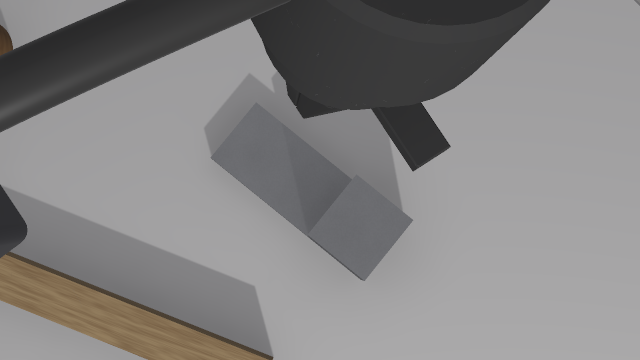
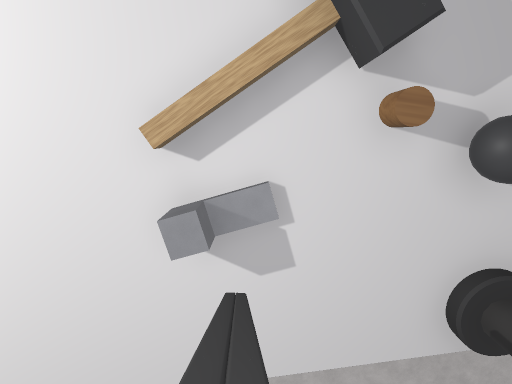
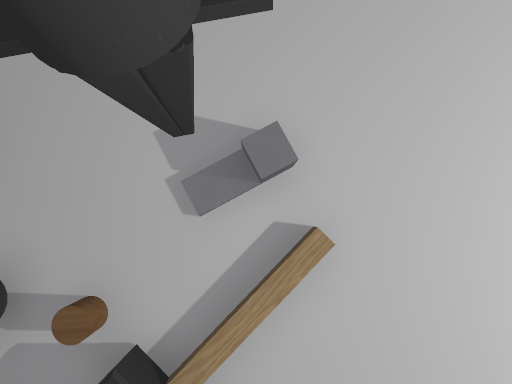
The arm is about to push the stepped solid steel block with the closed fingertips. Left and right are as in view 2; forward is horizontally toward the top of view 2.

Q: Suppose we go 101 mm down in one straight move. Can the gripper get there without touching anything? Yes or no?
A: Yes
